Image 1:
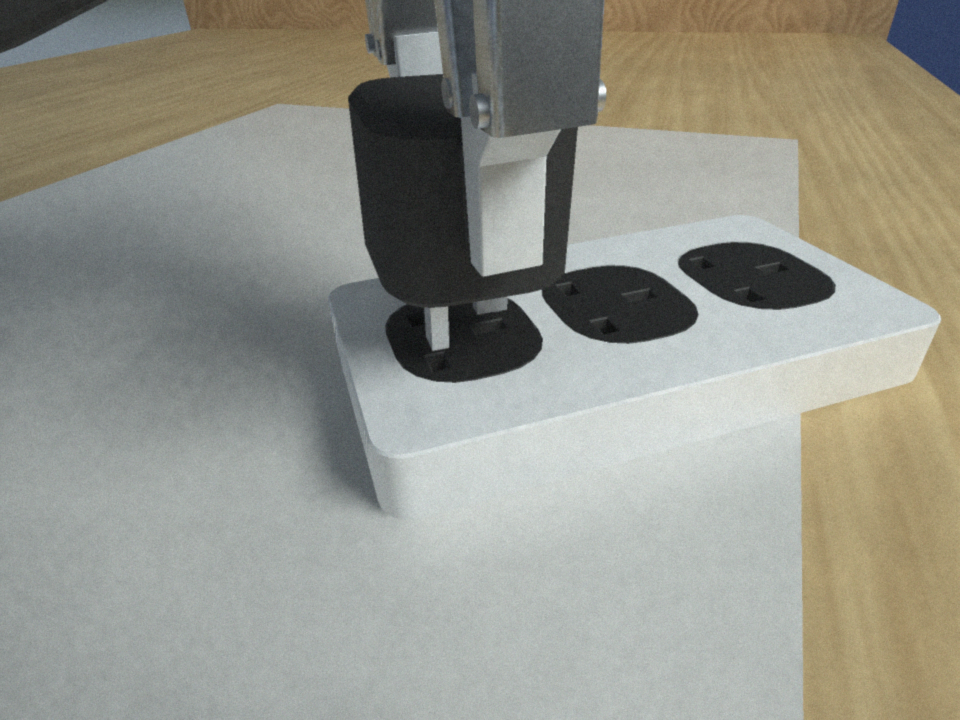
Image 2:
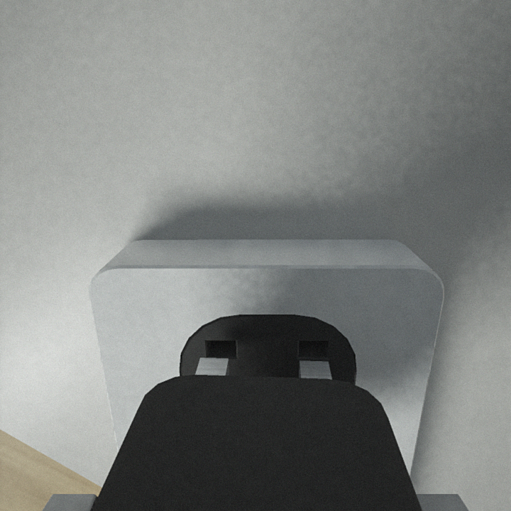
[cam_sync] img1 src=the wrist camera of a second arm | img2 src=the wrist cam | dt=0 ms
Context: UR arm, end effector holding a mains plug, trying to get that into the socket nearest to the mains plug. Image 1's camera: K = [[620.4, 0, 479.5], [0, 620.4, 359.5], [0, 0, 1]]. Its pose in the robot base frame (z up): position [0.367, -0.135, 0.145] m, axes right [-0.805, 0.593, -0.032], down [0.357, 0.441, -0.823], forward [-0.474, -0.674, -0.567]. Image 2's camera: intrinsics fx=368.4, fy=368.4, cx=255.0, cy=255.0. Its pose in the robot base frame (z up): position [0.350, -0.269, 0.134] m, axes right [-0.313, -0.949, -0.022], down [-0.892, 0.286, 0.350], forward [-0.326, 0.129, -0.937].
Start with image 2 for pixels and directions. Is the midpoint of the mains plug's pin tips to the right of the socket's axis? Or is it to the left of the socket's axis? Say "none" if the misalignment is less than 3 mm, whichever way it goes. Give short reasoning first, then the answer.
Tip at (263, 398), socket at (267, 382)
Gap along the axis ≈ 5.7 mm
Pushed straight in, it lands at (263, 382)
Its miss has a component of 3.9 px to the left
Scale that way ≈ 4.03 px/mm
Offset = 3.9 / 4.03 = 1.0 mm
So: none
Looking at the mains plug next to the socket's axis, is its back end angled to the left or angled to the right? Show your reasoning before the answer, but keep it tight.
Tip at (263, 398)
20 mm back along its center line: (260, 478)
If it were straight, that would be at (263, 476)
The difference has a component of 3.0 px to the left
At about 5.45 px/mm, that's 3.0 / 5.45 = 0.6 mm
Its back end leans asin(0.6 / 20) = 2° that way, so its tip points to the right
So: left
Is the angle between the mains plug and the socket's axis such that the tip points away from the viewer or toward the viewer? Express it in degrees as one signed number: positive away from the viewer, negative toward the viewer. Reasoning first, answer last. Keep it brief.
Tip at (263, 398)
20 mm back along its center line: (260, 478)
If it were straight, that would be at (263, 476)
The difference has a component of 1.9 px away from the viewer
At about 3.96 px/mm, that's 1.9 / 3.96 = 0.5 mm
Its back end leans asin(0.5 / 20) = 1° that way, so its tip points toward the viewer
So: -1
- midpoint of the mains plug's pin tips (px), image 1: (462, 314)
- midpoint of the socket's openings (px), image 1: (462, 331)
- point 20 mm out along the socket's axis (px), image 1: (458, 262)
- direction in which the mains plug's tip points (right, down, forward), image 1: [0.00, 0.81, 0.58]
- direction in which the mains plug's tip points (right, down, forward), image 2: [0.05, -0.37, 0.93]
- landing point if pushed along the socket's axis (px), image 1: (463, 333)
